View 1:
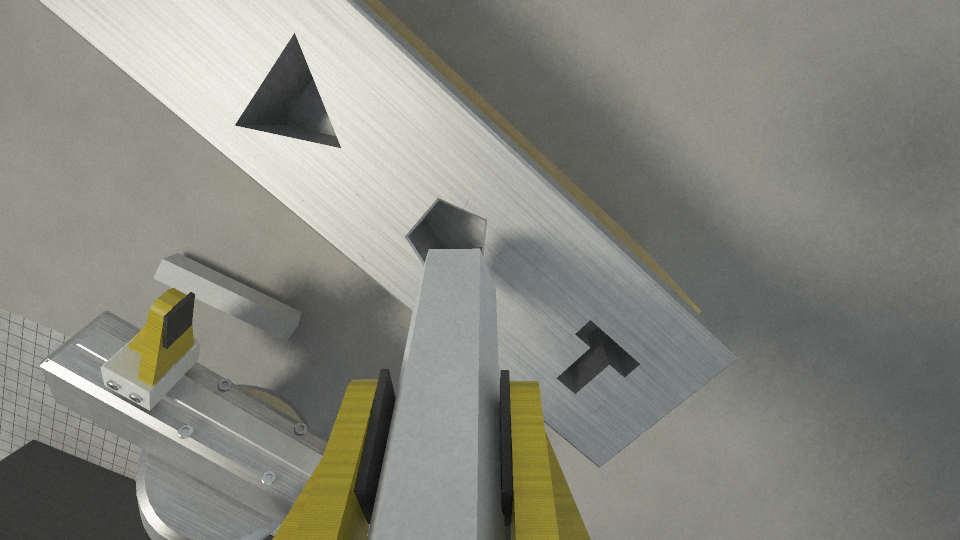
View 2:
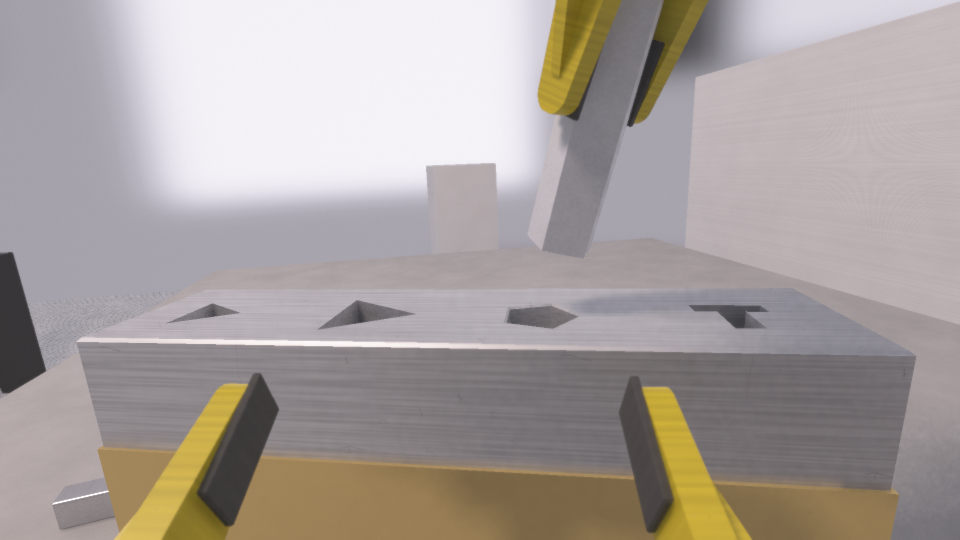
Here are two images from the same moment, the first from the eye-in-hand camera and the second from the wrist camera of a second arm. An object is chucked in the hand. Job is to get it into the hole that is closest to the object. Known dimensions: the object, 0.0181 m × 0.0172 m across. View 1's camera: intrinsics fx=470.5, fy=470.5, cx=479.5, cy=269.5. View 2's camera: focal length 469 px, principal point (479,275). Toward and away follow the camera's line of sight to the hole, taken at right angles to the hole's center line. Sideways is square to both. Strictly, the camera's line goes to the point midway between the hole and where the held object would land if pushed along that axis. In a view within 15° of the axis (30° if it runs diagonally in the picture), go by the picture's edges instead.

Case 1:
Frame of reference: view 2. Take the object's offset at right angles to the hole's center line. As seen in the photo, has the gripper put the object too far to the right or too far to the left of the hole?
It has put it too far to the right.
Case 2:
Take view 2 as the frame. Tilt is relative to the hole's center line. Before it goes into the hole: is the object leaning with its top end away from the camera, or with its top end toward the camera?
toward
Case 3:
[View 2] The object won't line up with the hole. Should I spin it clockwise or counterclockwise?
Spin it 23° clockwise.
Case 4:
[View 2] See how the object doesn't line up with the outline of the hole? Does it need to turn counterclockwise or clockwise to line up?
clockwise
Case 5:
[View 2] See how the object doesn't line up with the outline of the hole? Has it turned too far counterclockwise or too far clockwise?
counterclockwise
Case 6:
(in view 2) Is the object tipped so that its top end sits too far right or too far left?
right
